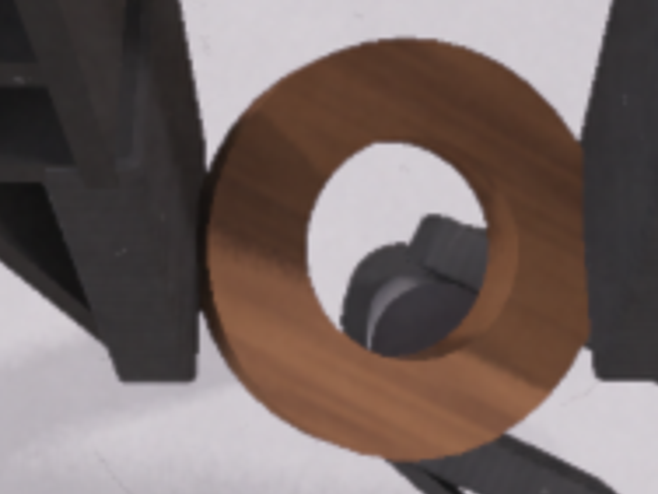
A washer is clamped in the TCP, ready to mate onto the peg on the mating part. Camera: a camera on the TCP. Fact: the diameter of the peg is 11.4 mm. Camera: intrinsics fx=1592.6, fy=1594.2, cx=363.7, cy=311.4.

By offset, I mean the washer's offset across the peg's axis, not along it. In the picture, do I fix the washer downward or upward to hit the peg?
Fix it downward in the picture.
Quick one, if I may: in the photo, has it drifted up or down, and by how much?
Up, 8.5 mm
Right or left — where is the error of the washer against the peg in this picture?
Left
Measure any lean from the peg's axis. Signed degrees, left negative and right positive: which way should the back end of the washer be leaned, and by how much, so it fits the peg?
-18°
